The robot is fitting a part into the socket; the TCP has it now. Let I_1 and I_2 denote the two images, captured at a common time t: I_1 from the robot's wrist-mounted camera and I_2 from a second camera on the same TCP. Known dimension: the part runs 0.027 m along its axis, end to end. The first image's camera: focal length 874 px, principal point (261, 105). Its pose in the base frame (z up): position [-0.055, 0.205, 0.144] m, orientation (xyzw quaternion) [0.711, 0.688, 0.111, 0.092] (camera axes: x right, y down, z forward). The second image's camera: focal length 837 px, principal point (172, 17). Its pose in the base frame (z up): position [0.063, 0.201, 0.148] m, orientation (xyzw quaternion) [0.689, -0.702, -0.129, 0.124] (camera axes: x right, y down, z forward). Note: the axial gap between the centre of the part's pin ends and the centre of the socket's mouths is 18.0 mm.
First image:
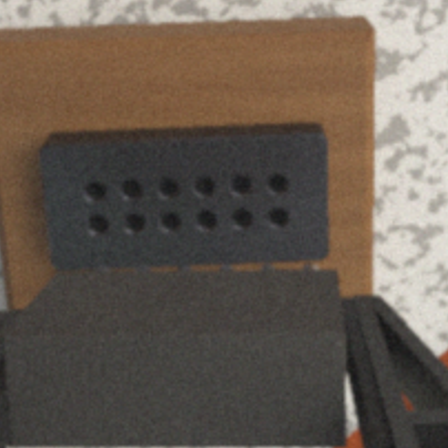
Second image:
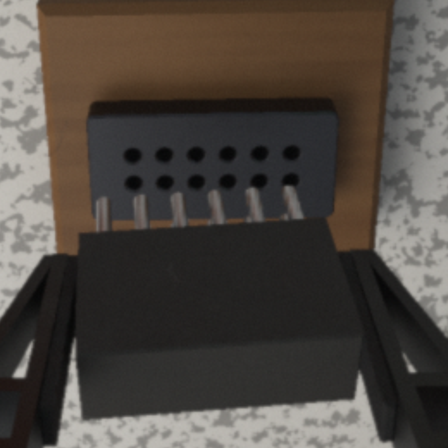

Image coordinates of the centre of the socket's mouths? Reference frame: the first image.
(187, 204)
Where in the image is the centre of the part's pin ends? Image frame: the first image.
(206, 292)
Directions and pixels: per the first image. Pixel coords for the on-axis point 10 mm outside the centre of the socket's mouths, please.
(183, 234)
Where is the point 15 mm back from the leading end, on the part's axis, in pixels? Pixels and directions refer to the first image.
(190, 340)
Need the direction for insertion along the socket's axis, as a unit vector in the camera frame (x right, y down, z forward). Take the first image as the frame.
[-0.03, -0.28, 0.96]
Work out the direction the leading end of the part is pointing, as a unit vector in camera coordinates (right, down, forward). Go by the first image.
[0.05, -0.13, 0.99]
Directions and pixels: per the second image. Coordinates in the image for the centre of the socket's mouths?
(212, 169)
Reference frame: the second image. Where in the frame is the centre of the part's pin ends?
(196, 210)
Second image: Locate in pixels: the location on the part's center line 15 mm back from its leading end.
(208, 295)
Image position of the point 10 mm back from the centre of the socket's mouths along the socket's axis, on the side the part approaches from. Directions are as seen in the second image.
(215, 203)
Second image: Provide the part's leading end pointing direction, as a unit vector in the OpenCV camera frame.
[-0.07, -0.49, 0.87]
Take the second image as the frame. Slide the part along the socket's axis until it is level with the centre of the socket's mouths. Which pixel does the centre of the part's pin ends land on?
(193, 146)
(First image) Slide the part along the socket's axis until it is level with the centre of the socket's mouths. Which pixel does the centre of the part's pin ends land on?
(209, 230)
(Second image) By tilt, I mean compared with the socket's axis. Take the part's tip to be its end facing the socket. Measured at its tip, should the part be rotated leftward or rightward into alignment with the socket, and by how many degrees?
Rightward, 3.8°
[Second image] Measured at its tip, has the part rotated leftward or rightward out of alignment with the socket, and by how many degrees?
Leftward, 3.8°
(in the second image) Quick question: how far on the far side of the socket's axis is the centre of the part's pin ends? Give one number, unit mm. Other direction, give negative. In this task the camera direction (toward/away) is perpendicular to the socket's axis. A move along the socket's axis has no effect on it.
-4
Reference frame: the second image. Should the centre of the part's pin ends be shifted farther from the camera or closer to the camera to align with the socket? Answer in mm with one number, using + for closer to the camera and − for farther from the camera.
-4
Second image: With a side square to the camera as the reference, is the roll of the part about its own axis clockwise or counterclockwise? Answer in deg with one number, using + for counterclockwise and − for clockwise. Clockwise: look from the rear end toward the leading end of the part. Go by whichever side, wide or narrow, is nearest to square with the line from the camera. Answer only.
-6.2
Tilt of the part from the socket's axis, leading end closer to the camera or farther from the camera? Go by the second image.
closer
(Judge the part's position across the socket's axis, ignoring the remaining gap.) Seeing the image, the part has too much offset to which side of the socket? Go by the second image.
The left
